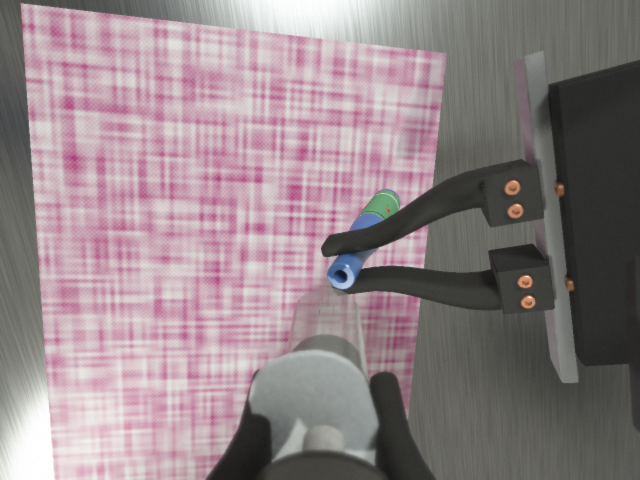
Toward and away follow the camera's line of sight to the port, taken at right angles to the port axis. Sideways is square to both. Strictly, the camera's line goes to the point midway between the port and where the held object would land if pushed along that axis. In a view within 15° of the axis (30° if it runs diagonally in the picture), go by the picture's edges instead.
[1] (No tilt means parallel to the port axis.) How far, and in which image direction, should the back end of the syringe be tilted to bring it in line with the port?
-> 14° to the left
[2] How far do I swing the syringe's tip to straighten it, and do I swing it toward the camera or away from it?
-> 8°, toward the camera
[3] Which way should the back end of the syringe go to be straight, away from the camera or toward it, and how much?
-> Away from the camera, 8 degrees.
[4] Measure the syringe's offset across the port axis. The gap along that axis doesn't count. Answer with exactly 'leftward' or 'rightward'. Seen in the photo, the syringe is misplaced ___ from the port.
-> leftward
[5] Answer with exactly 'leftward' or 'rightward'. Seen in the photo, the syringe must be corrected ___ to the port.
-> rightward
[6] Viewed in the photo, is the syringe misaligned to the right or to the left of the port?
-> Left
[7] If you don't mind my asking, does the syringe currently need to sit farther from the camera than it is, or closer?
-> closer
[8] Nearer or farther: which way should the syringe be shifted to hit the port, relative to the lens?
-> Nearer
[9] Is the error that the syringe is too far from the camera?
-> Yes
